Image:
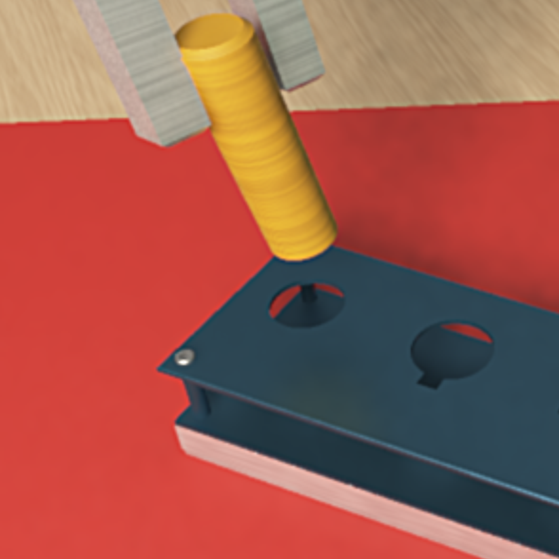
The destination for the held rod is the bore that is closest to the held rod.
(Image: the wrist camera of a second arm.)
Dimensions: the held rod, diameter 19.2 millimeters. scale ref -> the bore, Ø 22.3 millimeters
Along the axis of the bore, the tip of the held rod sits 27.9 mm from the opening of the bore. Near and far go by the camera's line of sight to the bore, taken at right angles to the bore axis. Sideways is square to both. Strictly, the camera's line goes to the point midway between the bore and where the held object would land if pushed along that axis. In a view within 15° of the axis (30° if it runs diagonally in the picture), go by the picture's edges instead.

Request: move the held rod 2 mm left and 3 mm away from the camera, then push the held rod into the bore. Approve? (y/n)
No. Swing the held rod's rear end 11° right and 3° away from the camera, pivoting on its tip. Then make that move, and guide it straight in.

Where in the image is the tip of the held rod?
(305, 239)

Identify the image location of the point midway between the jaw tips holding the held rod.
(238, 108)

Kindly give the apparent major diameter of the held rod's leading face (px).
57 px

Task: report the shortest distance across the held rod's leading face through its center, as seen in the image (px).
35 px

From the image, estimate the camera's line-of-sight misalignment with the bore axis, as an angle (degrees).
47°

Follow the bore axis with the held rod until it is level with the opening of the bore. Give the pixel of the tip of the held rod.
(317, 308)

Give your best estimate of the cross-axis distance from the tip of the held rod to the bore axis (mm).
4 mm
